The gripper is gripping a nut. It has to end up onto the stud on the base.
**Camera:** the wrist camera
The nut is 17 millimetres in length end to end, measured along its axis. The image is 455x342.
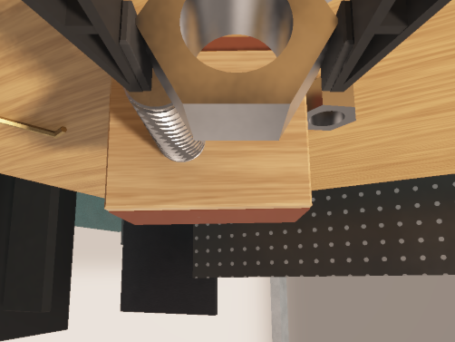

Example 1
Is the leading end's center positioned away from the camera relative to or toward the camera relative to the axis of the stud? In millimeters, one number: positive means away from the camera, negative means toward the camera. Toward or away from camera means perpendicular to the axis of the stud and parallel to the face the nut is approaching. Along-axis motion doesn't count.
-13.2
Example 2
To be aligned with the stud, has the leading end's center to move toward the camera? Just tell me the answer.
No
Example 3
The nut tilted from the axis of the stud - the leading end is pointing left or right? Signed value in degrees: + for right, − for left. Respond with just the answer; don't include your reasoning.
0.0
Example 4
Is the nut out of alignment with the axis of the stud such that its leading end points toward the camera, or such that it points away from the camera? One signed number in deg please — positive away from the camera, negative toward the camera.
0.0
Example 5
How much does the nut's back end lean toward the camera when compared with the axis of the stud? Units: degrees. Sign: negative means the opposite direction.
0.0
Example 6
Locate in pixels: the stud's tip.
(156, 75)
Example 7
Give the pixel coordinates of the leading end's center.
(236, 74)
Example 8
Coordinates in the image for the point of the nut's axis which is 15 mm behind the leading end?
(236, 28)
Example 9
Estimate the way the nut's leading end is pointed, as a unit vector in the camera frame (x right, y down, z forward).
[0.00, 0.17, 0.99]
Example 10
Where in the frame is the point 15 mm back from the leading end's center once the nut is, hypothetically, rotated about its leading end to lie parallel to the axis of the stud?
(236, 28)
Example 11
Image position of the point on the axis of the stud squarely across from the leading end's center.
(141, 40)
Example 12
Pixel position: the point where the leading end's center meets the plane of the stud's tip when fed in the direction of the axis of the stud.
(236, 105)
